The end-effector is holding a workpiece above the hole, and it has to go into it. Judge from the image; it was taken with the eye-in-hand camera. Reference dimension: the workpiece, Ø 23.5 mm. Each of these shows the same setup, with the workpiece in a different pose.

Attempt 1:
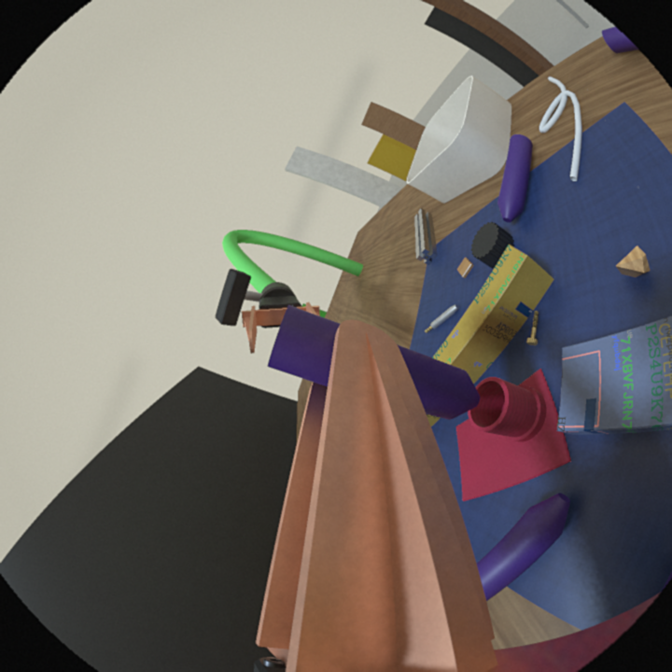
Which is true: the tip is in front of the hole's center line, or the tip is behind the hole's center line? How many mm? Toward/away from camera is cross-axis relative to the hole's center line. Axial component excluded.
0.0 mm
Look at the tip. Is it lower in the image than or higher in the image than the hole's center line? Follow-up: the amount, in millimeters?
0.0 mm
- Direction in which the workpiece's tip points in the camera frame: [0.93, 0.33, 0.18]

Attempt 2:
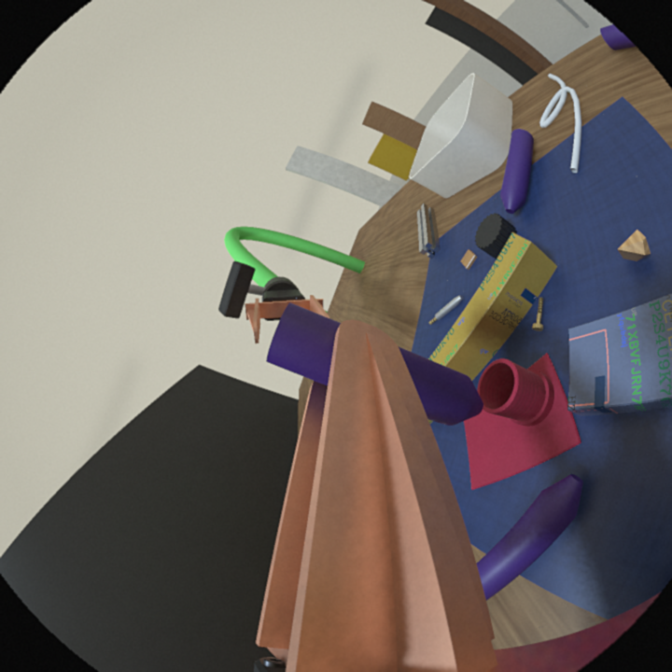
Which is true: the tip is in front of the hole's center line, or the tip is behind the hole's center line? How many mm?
In front, 3.3 mm
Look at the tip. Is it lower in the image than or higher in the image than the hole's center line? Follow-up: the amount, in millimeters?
Lower, 12.7 mm
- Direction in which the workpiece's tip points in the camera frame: [0.92, 0.37, 0.11]

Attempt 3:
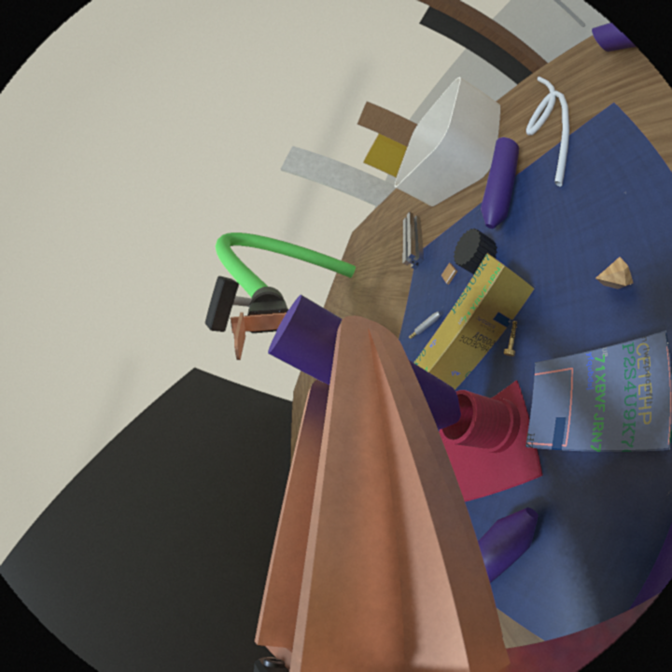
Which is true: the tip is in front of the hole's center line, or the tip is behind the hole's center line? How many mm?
Behind, 0.1 mm
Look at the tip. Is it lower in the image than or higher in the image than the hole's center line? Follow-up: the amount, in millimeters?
0.0 mm
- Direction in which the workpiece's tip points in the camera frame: [0.83, 0.48, 0.30]

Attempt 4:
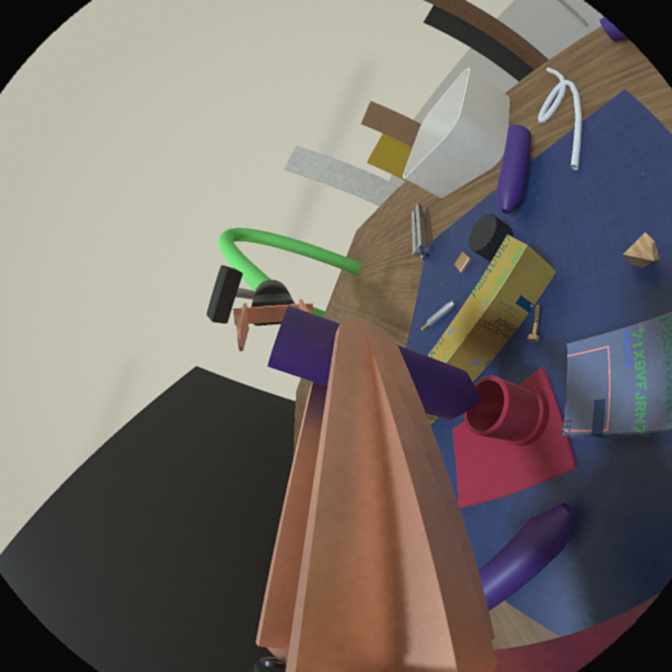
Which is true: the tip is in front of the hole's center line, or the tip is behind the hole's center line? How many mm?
Behind, 7.6 mm
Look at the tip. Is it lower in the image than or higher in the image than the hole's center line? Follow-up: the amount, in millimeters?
Higher, 0.9 mm
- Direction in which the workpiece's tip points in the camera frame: [0.93, 0.33, 0.18]

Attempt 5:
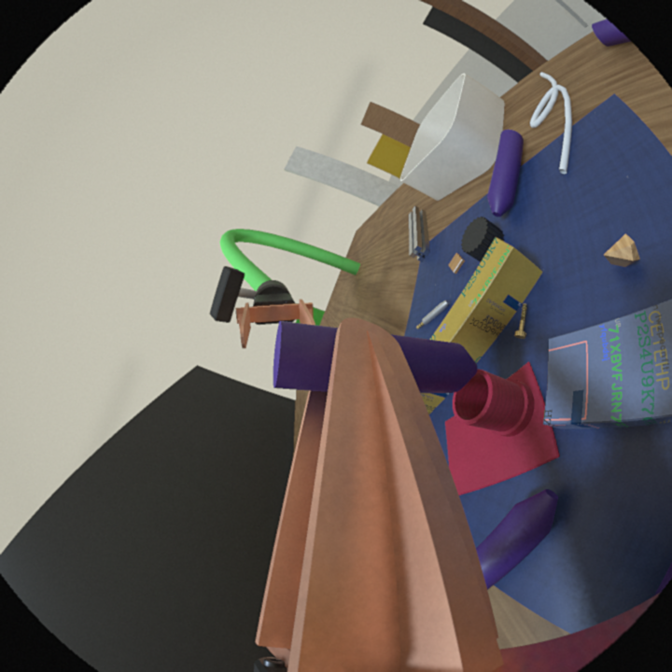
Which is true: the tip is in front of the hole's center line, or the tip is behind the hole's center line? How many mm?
Behind, 4.7 mm
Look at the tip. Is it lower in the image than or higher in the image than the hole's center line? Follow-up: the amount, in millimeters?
Higher, 13.1 mm
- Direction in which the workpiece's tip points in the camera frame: [0.95, 0.11, 0.31]

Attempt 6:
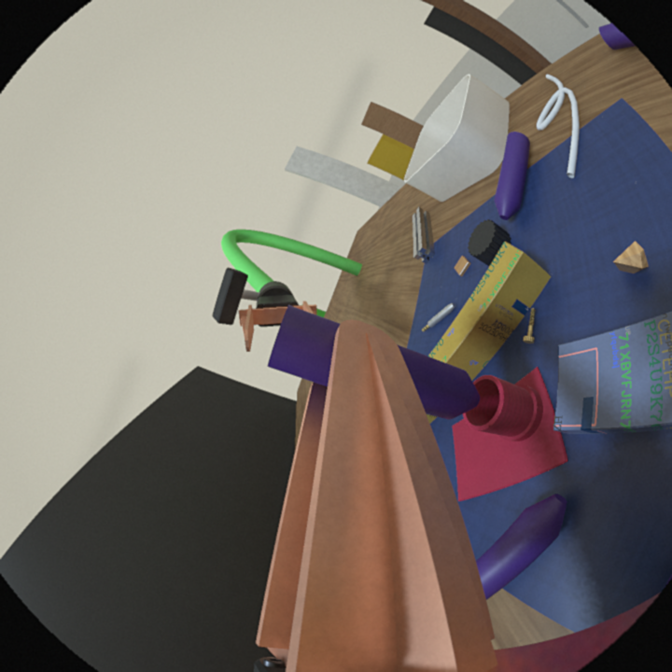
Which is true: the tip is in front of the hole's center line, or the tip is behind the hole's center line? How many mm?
0.0 mm
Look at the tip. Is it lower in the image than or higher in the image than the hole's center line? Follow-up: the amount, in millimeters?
0.0 mm
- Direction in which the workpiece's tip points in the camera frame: [0.93, 0.33, 0.18]

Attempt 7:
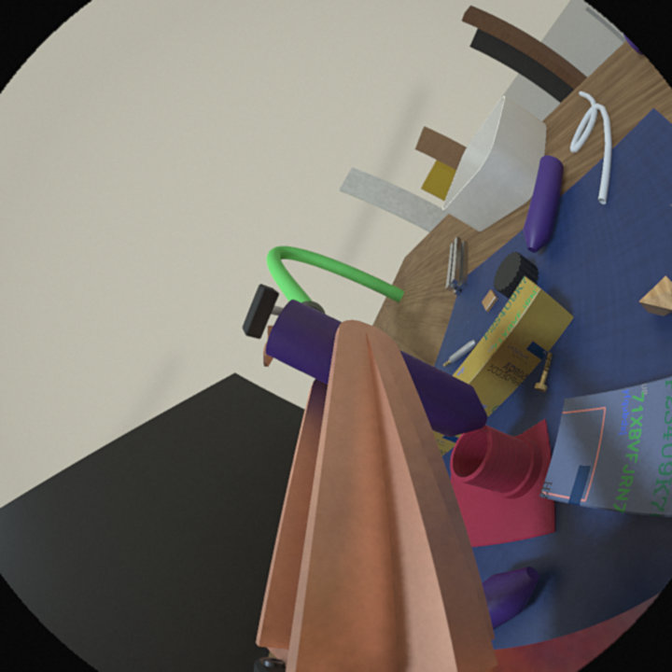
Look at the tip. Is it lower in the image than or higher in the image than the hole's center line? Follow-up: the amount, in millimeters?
Higher, 14.9 mm
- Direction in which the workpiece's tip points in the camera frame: [0.90, 0.43, -0.01]
